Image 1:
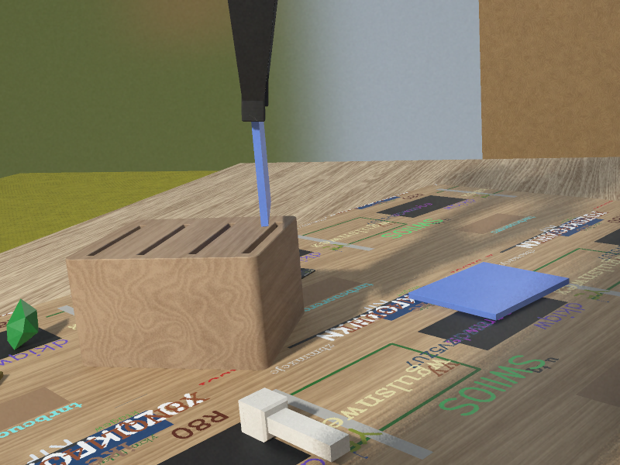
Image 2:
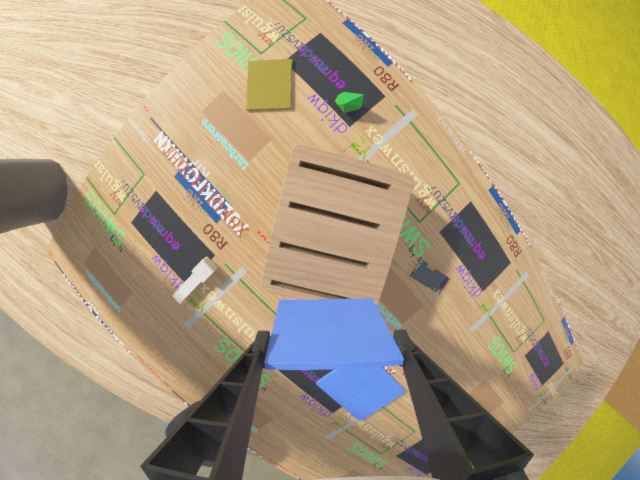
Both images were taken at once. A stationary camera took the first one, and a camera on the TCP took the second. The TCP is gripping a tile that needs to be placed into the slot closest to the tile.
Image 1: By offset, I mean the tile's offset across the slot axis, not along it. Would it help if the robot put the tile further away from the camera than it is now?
No
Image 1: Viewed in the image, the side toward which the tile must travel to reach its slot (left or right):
Left
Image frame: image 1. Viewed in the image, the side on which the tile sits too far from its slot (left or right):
Right
